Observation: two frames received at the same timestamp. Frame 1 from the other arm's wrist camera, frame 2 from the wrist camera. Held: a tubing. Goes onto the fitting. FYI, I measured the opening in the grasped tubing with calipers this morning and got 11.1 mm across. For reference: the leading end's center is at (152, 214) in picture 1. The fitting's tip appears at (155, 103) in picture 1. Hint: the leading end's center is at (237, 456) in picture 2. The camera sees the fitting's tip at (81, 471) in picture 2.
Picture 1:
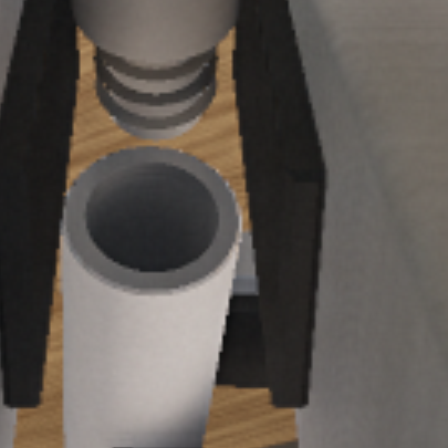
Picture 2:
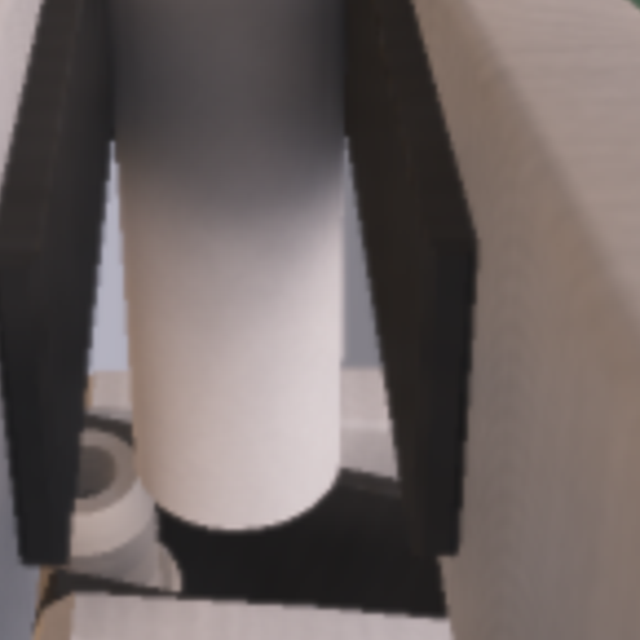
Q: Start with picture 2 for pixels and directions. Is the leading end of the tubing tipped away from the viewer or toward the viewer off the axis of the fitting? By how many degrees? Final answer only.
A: toward, 3°

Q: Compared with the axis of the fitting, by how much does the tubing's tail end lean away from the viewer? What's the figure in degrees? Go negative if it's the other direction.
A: +3

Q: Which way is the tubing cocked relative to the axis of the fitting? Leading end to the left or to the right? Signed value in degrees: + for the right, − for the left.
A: 0

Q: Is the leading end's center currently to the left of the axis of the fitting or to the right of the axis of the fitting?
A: right
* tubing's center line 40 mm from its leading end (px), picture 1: (133, 432)
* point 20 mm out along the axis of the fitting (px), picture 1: (155, 232)
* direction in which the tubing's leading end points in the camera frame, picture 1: [0.05, -0.70, -0.71]
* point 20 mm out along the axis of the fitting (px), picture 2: (61, 254)
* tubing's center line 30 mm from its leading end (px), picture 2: (228, 100)
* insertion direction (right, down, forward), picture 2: [0.02, 0.86, 0.50]
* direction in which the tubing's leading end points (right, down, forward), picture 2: [0.02, 0.89, 0.46]
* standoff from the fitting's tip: 0.8 mm
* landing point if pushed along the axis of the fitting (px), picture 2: (237, 464)
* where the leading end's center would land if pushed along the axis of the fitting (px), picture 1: (152, 209)
